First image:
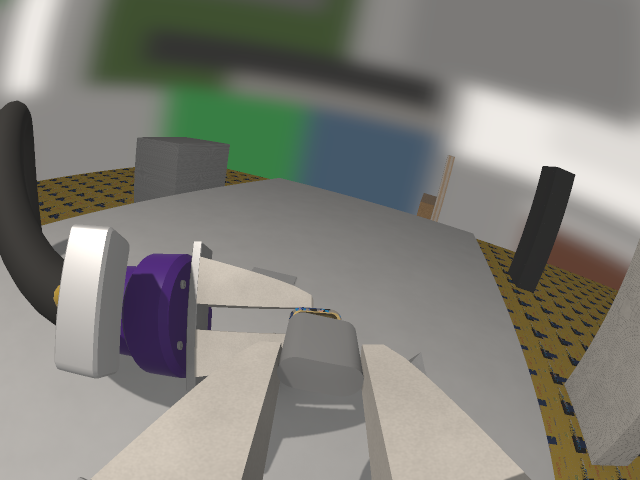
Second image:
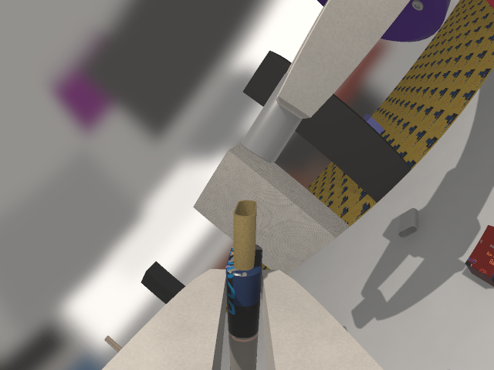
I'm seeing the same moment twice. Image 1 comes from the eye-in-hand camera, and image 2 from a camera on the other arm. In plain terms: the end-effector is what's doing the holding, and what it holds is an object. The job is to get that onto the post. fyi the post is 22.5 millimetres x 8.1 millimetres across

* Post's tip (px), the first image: (316, 319)
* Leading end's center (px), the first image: (322, 330)
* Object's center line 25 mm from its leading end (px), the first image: (320, 368)
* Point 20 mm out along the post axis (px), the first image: (317, 318)
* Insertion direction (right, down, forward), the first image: [-0.04, 0.29, 0.95]
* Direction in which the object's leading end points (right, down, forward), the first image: [0.02, -0.24, 0.97]
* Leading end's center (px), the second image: (259, 153)
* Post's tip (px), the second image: (245, 207)
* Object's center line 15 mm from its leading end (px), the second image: (280, 120)
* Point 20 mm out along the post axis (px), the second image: (246, 156)
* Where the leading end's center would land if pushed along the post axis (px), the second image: (258, 206)
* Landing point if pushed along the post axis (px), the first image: (319, 330)

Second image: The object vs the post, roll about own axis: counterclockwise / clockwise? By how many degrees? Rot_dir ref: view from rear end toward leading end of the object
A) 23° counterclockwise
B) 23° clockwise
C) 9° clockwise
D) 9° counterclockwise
C

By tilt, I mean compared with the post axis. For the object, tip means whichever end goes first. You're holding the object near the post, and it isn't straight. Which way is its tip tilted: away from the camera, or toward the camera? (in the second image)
away

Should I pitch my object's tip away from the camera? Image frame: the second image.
No.

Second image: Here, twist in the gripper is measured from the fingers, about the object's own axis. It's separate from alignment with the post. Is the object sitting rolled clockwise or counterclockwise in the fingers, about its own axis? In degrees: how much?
Clockwise, 12°

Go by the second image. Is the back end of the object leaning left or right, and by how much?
Right, 31°

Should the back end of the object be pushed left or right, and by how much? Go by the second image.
Left, 31°

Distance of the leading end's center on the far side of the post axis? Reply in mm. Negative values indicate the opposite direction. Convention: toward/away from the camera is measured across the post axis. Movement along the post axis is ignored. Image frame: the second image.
1.8

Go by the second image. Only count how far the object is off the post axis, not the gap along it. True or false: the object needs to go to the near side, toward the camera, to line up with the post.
True

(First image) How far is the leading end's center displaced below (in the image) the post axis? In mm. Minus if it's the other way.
4.9

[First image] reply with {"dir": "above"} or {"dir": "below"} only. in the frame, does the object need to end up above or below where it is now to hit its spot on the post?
{"dir": "above"}
